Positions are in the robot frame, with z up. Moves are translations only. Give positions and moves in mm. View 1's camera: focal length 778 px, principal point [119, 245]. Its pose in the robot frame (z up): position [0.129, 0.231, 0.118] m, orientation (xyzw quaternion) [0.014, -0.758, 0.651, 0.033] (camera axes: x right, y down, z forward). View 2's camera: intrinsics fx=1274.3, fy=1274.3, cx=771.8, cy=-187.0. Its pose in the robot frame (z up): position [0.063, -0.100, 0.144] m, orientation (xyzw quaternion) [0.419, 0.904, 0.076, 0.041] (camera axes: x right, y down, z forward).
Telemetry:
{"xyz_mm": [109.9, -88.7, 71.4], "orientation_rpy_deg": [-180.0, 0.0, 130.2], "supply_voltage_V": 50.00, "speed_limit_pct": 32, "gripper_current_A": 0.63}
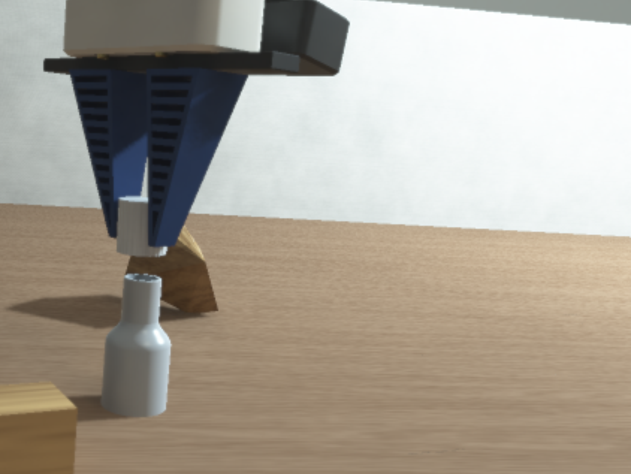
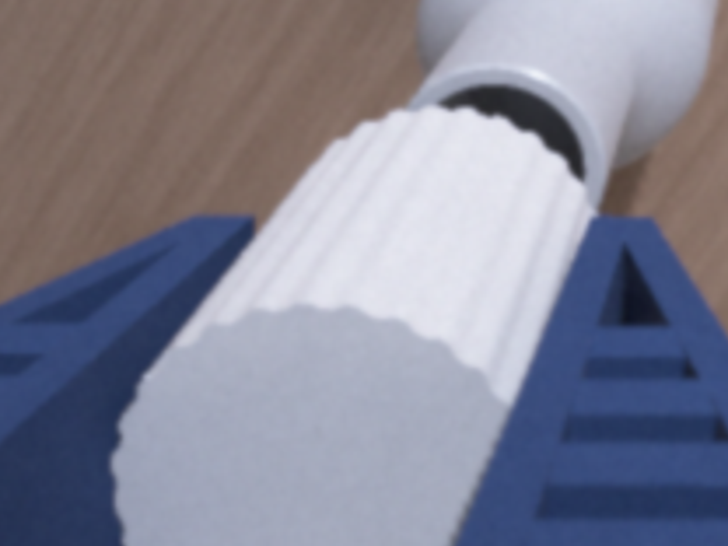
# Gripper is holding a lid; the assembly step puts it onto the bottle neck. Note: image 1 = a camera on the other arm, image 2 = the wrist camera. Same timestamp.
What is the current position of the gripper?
[109.9, -88.7, 71.4]
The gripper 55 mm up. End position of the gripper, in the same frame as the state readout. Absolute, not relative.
[109.9, -88.7, 126.4]
